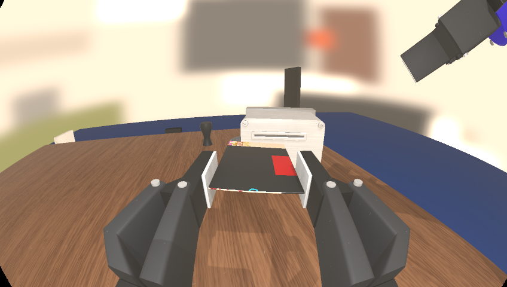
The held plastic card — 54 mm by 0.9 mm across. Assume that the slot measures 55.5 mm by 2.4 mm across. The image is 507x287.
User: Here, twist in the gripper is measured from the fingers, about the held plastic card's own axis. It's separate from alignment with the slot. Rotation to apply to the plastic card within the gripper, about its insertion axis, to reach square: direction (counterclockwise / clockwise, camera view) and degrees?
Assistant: counterclockwise, 4°

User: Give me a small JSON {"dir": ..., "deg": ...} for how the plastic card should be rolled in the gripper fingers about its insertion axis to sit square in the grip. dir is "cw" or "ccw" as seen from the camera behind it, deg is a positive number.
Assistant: {"dir": "ccw", "deg": 4}

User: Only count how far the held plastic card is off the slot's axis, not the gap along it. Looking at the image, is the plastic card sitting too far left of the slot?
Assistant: Yes

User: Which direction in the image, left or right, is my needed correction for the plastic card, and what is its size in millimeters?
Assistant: Right, 23 mm

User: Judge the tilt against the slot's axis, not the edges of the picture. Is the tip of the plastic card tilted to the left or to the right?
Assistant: The tip is tilted to the left.

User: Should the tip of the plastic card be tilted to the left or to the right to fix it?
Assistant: The tip should be tilted to the right.

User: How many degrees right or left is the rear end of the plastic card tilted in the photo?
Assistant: 5° right.

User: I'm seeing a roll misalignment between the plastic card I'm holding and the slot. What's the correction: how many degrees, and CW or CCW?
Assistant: 4° CCW

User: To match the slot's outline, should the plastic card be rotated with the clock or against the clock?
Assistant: against
